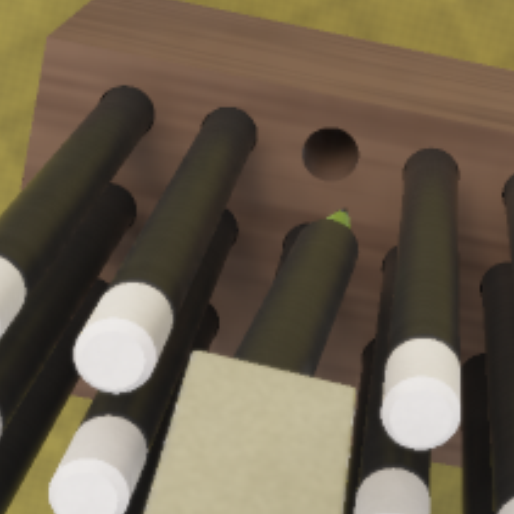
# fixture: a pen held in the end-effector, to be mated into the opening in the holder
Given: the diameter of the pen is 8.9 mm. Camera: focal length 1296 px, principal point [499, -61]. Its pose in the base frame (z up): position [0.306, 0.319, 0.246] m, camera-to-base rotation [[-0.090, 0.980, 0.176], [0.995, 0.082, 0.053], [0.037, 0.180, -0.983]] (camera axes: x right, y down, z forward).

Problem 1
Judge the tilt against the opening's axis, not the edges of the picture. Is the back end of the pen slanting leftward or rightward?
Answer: It slants leftward.
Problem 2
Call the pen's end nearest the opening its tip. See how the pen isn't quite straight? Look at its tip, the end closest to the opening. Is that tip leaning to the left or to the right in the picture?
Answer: Right
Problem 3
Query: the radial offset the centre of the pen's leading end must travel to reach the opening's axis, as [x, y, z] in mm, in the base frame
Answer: [-1.2, -4.1, 0.0]
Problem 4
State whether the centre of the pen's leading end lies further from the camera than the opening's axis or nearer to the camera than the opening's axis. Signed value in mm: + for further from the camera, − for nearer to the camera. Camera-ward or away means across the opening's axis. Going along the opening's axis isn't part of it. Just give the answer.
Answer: +1
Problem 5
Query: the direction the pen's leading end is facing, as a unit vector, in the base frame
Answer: [0.08, 0.06, -0.99]
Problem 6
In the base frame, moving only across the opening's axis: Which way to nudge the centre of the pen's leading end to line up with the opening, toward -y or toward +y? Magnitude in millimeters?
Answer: 4 mm -y
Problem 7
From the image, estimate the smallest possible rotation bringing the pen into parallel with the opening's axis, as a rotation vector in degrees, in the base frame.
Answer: [-4, 4, 0]
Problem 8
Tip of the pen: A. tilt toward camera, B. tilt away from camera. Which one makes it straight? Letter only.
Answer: A
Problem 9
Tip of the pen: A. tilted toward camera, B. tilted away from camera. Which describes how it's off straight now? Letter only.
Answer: B
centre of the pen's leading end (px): [344, 210]
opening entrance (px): [330, 154]
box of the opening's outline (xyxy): [302, 127, 358, 181]
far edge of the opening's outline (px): [324, 180]
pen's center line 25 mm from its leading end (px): [318, 268]
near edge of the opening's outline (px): [336, 128]
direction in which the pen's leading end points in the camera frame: [0.02, -0.10, 0.99]
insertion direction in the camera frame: [-0.04, -0.18, 0.98]
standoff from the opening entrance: 21 mm
